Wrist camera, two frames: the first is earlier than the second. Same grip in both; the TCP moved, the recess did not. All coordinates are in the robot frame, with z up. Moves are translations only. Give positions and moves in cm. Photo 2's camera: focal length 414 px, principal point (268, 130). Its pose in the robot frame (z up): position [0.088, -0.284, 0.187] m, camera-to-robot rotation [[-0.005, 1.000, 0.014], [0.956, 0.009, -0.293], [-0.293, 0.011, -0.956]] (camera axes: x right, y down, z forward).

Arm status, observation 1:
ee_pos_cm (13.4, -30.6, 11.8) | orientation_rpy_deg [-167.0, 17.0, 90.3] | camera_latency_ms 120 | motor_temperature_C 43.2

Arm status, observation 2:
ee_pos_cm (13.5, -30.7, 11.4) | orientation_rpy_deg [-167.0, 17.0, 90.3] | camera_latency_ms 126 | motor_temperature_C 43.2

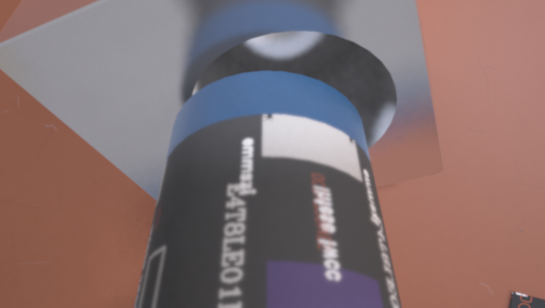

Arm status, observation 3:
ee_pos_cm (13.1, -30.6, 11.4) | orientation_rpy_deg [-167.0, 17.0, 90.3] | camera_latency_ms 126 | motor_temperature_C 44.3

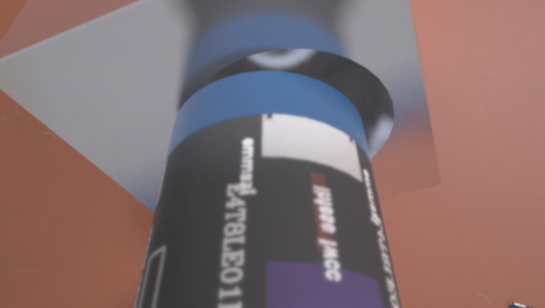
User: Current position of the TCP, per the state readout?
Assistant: (13.1, -30.6, 11.4)
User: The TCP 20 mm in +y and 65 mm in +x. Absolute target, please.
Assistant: (19.6, -28.6, 11.4)
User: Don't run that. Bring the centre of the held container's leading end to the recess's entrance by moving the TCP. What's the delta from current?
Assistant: (-0.2, 0.5, -0.4)
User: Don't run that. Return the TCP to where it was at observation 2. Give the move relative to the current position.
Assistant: (0.4, -0.1, 0.0)
